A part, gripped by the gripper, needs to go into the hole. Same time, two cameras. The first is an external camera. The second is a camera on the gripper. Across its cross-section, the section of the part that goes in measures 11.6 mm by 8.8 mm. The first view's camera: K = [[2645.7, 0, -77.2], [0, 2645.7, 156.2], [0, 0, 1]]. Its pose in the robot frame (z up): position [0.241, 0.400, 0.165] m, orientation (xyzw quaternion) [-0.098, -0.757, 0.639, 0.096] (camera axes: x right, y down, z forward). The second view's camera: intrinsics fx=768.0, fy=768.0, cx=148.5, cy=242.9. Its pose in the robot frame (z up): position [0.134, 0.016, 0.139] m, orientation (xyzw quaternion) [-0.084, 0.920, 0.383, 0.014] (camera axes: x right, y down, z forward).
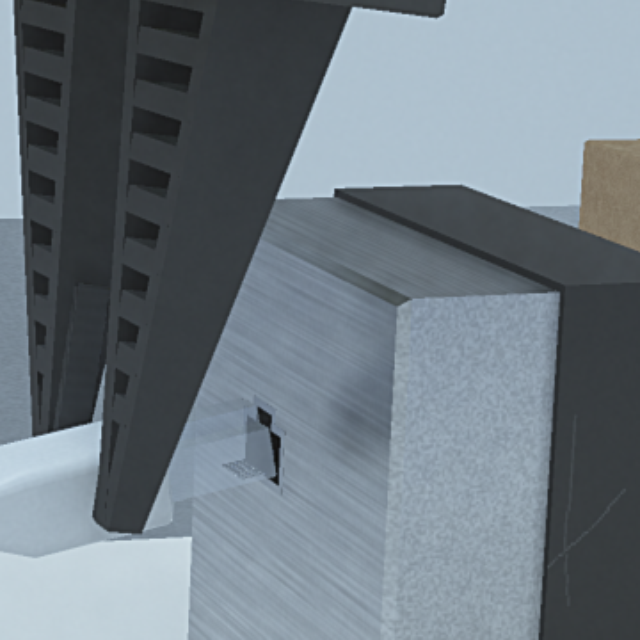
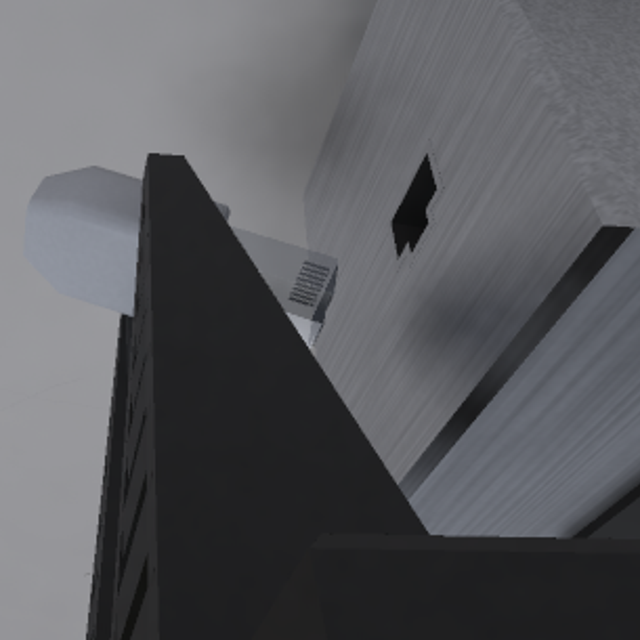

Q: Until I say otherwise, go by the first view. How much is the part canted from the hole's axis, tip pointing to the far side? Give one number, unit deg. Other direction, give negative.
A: -3.4
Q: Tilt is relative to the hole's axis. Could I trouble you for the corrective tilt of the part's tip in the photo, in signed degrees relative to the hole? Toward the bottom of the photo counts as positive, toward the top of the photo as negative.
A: +10.1°
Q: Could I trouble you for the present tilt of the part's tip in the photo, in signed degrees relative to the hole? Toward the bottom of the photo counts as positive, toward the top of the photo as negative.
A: -10.1°
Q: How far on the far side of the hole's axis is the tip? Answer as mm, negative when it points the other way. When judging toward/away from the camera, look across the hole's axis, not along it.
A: -15.3
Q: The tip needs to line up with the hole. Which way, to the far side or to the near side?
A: Far side
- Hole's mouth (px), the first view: (262, 450)
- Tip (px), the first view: (256, 441)
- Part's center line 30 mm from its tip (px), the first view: (41, 495)
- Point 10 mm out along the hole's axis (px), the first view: (194, 454)
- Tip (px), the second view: (322, 306)
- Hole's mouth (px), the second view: (412, 207)
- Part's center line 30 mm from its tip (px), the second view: (104, 238)
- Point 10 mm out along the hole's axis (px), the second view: (332, 193)
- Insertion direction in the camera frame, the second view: [0.99, 0.16, 0.04]
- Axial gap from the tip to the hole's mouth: 7.2 mm
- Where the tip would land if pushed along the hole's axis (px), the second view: (376, 315)
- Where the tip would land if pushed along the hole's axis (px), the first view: (307, 438)
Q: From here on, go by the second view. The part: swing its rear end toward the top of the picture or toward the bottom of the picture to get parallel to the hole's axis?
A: Down
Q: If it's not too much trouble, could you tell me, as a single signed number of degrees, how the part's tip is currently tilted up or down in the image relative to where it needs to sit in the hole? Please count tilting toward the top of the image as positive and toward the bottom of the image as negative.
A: -7.5°
